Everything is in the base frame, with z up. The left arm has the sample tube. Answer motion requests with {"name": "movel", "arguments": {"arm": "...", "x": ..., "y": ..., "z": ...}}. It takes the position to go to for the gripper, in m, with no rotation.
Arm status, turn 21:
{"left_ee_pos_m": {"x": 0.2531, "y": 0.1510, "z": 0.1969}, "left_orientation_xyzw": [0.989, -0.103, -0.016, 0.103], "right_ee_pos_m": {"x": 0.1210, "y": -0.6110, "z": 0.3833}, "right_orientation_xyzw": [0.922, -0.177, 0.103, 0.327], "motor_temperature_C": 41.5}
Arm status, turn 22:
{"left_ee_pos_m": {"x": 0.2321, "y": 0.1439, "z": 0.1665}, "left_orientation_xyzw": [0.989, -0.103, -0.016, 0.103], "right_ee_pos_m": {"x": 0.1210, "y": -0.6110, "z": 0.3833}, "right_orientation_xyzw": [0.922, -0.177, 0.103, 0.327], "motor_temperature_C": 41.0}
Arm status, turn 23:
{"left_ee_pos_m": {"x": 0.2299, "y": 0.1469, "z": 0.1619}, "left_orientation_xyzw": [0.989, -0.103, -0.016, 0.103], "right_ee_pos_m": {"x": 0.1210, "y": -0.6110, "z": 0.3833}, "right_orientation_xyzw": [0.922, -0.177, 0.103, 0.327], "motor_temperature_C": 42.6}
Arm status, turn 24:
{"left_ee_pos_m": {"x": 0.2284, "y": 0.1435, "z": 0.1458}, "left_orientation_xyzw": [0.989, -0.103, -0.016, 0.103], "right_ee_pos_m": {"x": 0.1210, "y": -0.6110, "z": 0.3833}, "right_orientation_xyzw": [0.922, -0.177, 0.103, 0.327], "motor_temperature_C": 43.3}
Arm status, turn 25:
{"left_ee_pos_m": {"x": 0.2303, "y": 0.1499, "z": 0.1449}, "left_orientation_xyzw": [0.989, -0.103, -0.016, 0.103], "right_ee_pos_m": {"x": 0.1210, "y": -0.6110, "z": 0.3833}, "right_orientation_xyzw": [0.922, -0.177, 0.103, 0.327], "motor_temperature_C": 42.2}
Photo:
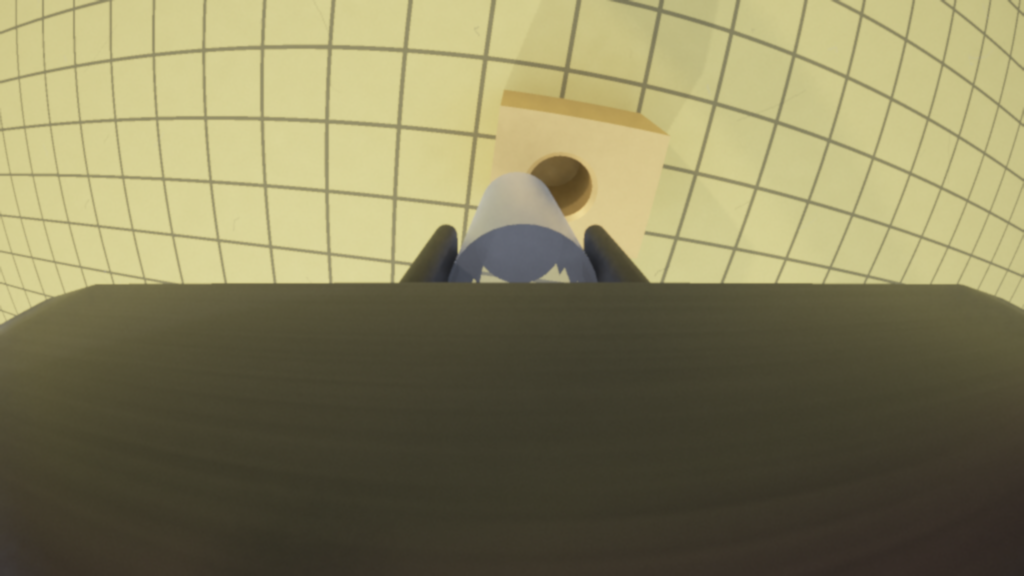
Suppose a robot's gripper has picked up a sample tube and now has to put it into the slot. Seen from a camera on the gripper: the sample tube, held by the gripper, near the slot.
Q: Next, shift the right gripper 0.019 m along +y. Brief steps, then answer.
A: Now at {"x": 0.1210, "y": -0.6110, "z": 0.3833}
Move by {"x": 0.0000, "y": 0.0190, "z": 0.0000}
x: 0.1210 + 0.0000 = 0.1210
y: -0.6110 + 0.0190 = -0.5920
z: 0.3833 + 0.0000 = 0.3833
So: {"name": "movel", "arguments": {"arm": "right", "x": 0.1210, "y": -0.5920, "z": 0.3833}}

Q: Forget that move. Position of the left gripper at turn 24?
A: {"x": 0.2284, "y": 0.1435, "z": 0.1458}

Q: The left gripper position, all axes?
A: {"x": 0.2303, "y": 0.1499, "z": 0.1449}

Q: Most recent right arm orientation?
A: [0.922, -0.177, 0.103, 0.327]
